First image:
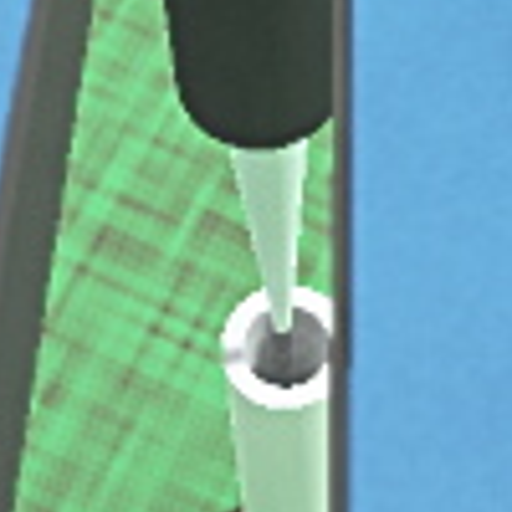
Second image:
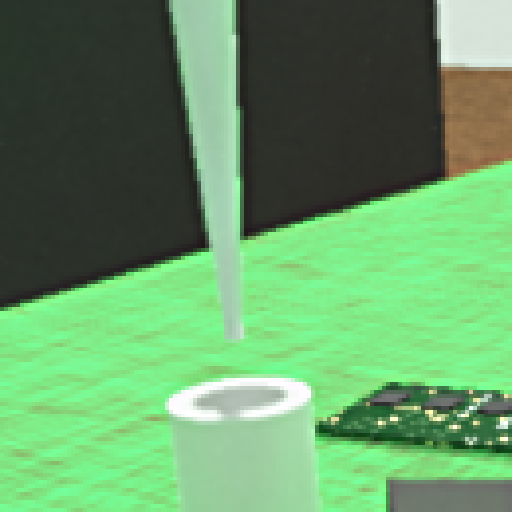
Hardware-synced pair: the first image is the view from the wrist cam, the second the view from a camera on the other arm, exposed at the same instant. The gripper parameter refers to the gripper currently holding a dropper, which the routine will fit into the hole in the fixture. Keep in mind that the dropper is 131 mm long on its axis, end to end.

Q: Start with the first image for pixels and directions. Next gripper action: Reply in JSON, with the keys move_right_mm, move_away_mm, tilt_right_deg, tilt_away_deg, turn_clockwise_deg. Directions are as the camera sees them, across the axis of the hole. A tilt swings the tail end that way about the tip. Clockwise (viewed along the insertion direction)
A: {"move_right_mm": 0.2, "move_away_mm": 0.1, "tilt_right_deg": 0, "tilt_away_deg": 0, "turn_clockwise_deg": 0}
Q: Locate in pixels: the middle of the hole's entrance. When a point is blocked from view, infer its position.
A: (286, 345)
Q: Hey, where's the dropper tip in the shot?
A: (282, 325)
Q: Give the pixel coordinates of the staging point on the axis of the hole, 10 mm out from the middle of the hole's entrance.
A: (283, 307)
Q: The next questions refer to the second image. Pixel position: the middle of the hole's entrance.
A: (239, 398)
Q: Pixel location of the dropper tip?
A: (234, 338)
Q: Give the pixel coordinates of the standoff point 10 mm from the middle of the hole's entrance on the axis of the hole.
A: (229, 294)
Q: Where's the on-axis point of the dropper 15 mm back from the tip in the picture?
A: (219, 178)
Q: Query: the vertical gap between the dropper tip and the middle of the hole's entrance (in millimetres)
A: 5.9
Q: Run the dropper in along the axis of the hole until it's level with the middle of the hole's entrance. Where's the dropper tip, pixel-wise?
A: (240, 398)
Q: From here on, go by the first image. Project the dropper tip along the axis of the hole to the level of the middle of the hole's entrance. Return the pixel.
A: (284, 347)
